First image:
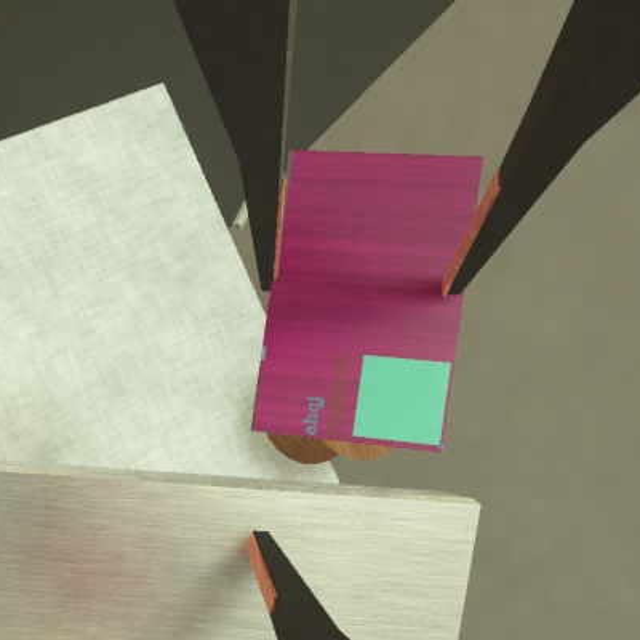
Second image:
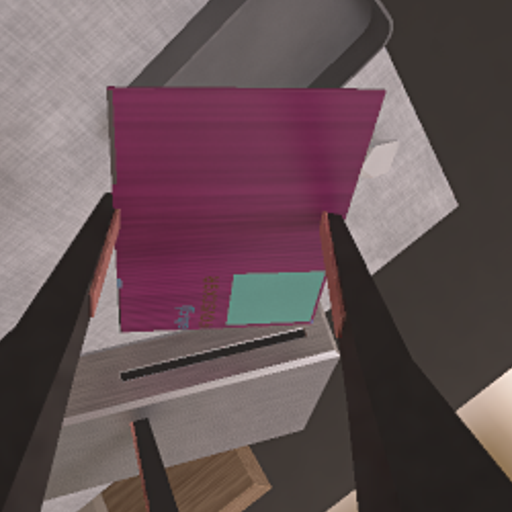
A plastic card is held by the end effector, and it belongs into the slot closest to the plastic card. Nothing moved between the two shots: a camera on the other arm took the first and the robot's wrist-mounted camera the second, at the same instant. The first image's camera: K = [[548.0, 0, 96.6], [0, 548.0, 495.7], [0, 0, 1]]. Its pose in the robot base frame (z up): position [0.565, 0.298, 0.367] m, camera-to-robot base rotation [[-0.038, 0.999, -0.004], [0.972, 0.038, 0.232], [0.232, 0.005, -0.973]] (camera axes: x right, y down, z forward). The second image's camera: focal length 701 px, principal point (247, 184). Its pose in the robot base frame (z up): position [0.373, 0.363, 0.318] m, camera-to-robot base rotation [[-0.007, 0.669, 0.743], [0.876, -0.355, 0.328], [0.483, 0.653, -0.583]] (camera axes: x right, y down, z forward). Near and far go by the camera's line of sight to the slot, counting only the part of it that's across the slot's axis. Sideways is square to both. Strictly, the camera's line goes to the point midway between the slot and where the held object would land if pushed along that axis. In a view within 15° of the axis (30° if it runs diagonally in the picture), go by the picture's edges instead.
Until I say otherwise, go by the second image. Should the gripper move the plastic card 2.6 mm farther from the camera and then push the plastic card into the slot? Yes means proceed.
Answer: No. That move goes the wrong way. Tilt the plastic card's tail end 8.4° closer to the camera, pivoting on its tip. Twist it 10.2° counterclockwise, as seen from its tail end. Move the plastic card 2.6 mm closer to the camera. Then guide it straight in.
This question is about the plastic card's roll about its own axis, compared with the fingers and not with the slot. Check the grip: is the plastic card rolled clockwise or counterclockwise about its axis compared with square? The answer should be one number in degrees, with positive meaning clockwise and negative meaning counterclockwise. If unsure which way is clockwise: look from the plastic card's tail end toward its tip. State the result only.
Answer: -8.4
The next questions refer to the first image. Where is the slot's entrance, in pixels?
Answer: (338, 486)
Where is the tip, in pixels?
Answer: (343, 441)
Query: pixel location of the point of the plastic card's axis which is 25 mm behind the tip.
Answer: (355, 357)
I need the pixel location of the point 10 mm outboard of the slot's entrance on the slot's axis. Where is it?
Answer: (343, 452)
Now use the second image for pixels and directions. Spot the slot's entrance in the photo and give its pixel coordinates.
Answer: (215, 353)
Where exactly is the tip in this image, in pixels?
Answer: (217, 327)
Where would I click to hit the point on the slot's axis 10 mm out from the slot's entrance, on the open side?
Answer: (216, 340)
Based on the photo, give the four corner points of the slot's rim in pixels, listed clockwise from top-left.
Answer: (120, 372), (303, 328), (306, 336), (121, 381)
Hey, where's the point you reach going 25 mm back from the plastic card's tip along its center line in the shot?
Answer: (224, 275)
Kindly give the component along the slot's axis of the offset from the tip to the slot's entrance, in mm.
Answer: 13.3
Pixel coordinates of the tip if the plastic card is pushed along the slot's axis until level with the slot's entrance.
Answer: (215, 345)
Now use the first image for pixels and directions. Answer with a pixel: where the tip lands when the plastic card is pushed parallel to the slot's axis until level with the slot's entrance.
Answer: (337, 485)
